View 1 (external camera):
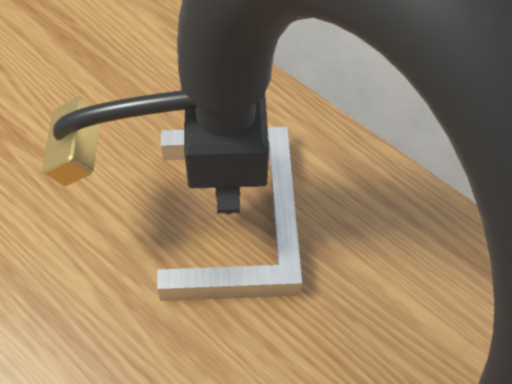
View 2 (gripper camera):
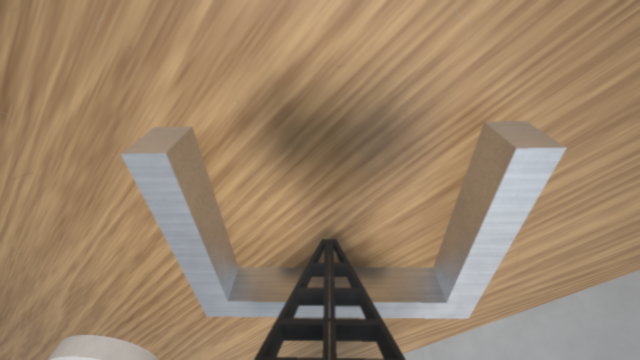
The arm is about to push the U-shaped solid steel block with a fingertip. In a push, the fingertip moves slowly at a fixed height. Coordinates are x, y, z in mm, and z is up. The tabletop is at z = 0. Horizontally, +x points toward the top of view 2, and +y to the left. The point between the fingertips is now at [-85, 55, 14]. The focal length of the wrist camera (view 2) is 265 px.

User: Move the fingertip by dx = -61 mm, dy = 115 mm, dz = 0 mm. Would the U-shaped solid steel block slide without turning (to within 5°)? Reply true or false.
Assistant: false

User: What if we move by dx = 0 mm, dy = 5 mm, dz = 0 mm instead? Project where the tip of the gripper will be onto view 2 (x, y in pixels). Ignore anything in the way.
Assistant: [318, 241]
